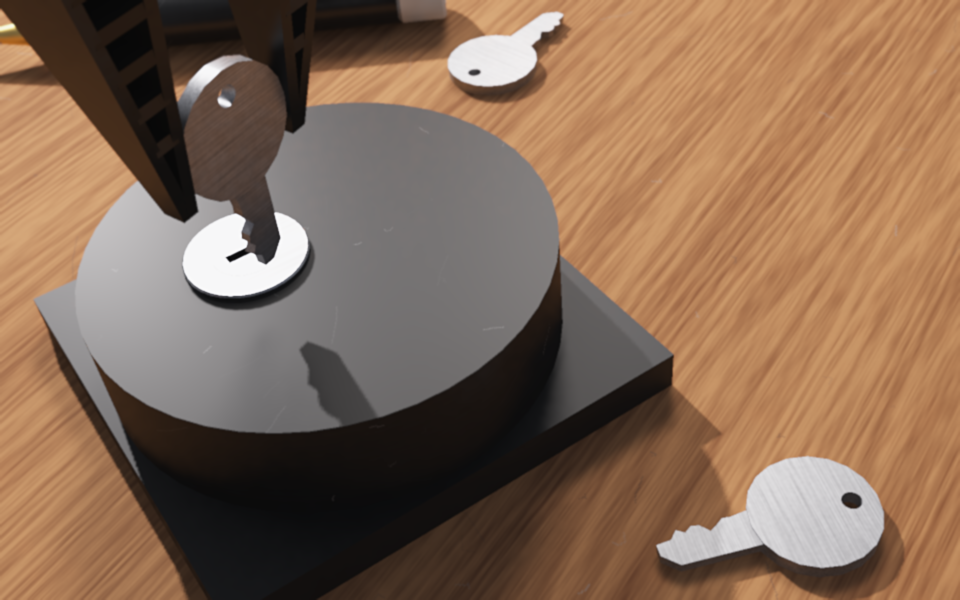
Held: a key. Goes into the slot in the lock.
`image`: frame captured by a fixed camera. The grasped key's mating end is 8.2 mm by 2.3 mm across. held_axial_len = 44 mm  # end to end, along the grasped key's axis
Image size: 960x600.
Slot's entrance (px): (245, 251)
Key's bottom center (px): (266, 259)
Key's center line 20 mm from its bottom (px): (243, 178)
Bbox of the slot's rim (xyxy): [224, 239, 266, 263]
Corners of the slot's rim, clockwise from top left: (224, 257), (261, 239), (266, 246), (229, 263)
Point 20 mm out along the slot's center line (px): (223, 174)
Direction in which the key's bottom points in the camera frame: [0.08, 0.71, 0.70]
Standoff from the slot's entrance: 0.78 cm
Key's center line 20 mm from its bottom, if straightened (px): (243, 178)
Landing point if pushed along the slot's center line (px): (274, 289)
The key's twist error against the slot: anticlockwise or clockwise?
The twist error is anticlockwise.
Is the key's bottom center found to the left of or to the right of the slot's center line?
Right
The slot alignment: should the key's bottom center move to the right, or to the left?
Left
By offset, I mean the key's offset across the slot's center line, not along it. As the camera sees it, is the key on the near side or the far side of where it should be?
the near side
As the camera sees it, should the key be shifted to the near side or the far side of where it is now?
the far side
